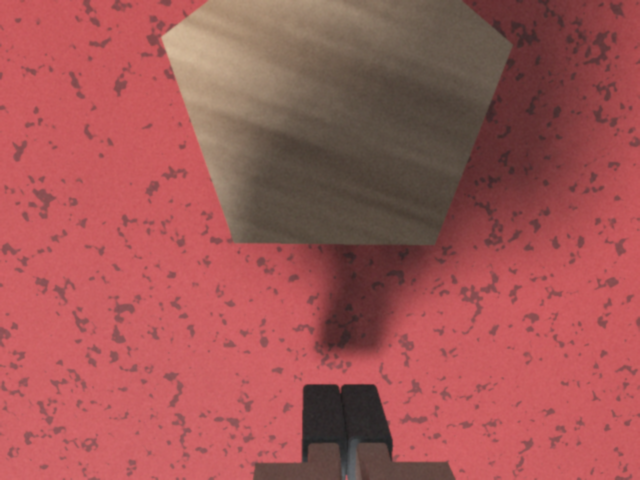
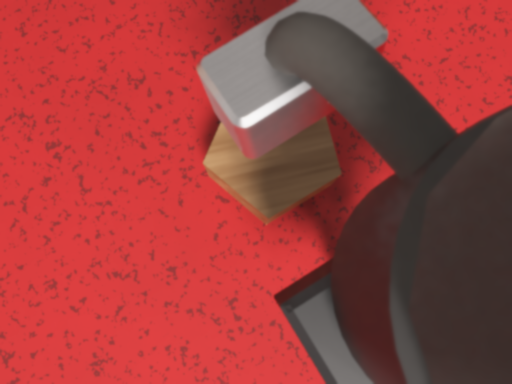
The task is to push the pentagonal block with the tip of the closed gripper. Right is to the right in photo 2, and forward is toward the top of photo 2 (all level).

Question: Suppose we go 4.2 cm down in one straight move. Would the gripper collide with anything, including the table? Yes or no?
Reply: Yes
